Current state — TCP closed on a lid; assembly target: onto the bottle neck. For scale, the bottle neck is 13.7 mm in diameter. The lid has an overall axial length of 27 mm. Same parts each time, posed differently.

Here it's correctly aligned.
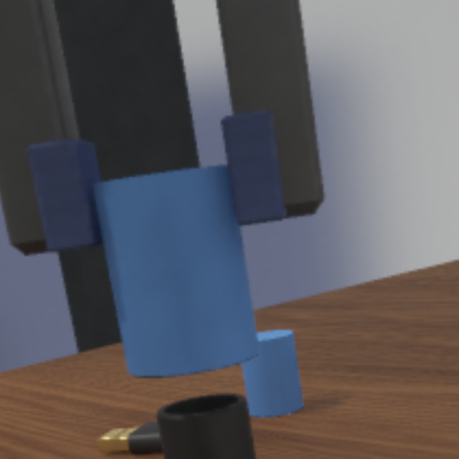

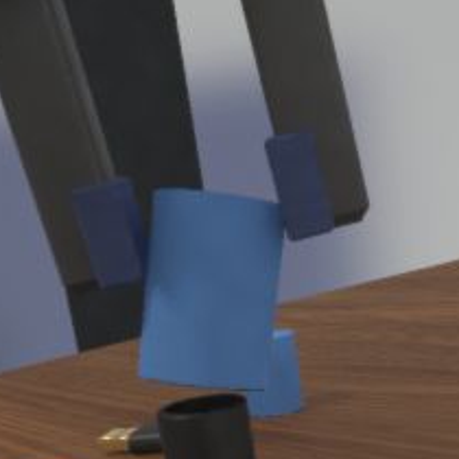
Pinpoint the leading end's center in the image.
(202, 382)
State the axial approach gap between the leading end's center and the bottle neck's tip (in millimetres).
3

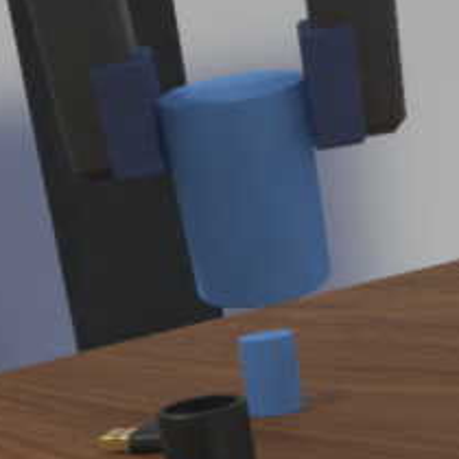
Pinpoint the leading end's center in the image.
(265, 281)
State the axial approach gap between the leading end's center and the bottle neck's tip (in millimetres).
17
